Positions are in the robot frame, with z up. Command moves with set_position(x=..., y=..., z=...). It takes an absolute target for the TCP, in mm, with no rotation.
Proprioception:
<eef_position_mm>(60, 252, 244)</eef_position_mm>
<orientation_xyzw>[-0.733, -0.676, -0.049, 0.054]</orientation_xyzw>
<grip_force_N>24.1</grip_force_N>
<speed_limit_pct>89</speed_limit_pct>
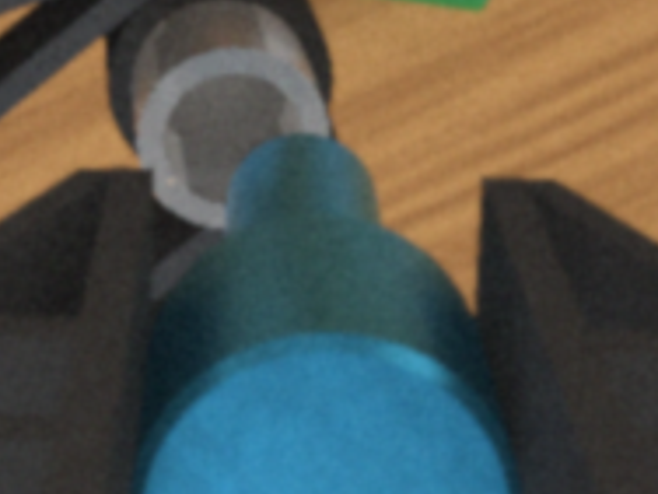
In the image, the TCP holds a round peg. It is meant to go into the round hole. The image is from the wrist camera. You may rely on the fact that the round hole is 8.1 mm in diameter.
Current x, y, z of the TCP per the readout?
(60, 252, 244)
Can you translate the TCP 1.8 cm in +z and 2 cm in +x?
set_position(x=80, y=252, z=262)
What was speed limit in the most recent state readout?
89%
